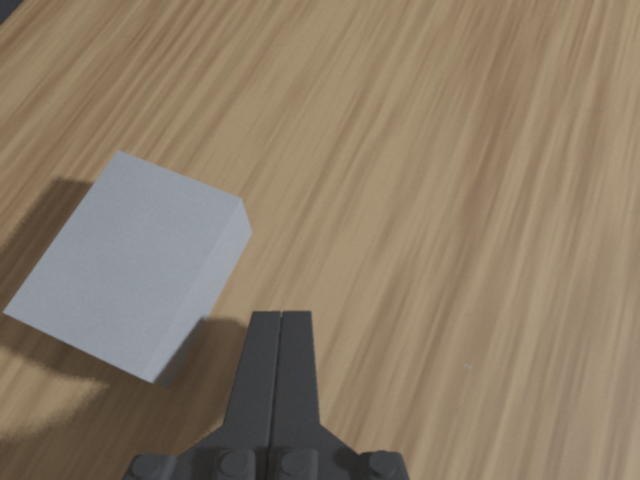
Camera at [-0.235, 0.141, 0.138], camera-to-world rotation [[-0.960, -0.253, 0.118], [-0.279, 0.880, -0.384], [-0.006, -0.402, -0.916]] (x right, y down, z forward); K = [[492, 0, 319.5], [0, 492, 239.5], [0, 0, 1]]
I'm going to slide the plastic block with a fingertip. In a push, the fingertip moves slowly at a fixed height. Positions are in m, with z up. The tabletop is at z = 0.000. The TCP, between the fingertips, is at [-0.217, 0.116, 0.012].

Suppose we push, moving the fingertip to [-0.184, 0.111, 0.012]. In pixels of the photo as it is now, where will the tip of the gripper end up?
[175, 281]

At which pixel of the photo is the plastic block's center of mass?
[142, 267]

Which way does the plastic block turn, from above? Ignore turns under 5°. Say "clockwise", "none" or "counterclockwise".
none

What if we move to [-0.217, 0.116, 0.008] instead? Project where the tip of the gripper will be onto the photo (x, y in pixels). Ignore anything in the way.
[284, 336]

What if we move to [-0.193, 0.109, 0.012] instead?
[209, 286]

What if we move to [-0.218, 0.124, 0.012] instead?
[278, 363]
